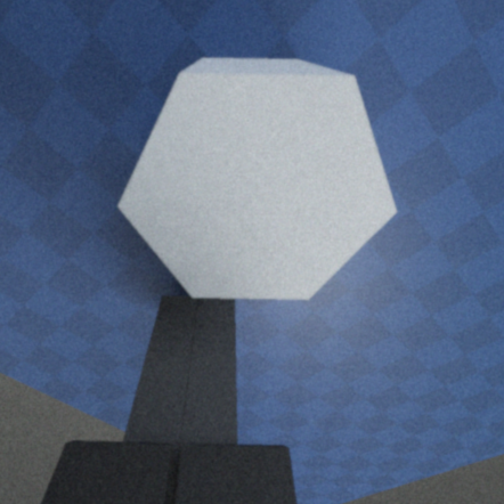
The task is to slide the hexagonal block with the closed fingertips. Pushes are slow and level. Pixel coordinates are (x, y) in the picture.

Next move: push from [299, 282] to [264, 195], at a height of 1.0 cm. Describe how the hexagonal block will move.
It slides along with almost no turn.
